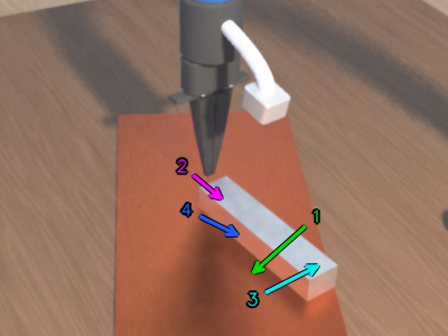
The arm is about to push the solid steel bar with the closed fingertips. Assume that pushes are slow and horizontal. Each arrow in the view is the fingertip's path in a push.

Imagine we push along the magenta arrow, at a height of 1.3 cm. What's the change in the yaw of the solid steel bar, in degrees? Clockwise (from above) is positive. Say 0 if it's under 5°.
0
